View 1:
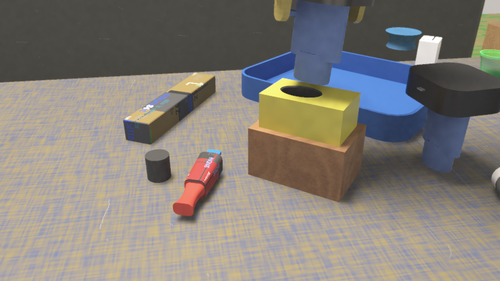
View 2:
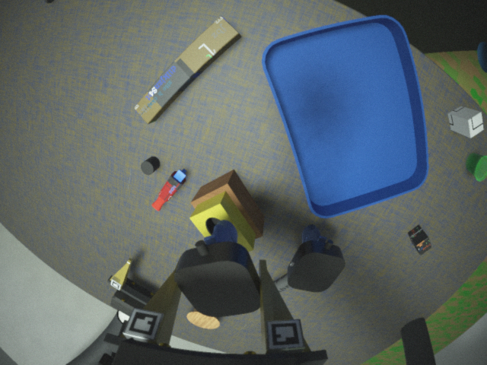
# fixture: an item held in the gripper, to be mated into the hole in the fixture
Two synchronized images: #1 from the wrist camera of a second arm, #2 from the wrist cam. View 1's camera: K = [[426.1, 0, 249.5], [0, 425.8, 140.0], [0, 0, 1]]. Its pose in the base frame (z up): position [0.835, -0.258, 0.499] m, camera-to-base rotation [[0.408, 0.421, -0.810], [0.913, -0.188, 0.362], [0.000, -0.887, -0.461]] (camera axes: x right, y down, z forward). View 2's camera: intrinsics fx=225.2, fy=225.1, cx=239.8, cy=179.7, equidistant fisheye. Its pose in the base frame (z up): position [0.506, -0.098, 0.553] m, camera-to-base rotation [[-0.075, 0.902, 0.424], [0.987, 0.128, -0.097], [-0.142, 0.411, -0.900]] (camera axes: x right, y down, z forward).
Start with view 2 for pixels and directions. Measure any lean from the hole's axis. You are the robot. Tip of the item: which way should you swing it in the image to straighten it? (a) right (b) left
a
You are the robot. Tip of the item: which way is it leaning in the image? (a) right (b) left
b
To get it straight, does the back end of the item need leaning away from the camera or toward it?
Away from the camera
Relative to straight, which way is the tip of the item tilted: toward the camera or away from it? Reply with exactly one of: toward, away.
away
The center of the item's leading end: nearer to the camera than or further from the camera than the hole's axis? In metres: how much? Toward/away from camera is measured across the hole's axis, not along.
nearer, 0.0054 m
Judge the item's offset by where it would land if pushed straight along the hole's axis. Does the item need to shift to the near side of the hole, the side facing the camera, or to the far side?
far
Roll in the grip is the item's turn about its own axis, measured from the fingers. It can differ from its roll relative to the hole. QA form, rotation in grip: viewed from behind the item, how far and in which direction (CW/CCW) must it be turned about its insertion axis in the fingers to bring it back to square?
19.1° CW
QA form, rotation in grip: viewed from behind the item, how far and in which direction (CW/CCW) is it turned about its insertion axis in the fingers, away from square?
19.1° CCW
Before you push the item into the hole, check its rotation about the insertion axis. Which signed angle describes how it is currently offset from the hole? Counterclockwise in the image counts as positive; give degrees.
-13.1°
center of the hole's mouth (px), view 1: [300, 91]
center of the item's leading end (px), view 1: [310, 80]
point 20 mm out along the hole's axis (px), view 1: [302, 59]
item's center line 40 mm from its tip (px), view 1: [320, 13]
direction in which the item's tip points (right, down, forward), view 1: [-0.09, 0.92, 0.39]
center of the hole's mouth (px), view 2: [217, 229]
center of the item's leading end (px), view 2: [227, 231]
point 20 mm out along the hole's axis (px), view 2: [212, 245]
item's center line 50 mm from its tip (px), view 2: [221, 277]
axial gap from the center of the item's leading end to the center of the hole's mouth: 0.0048 m
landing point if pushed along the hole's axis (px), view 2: [228, 228]
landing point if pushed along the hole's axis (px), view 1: [310, 87]
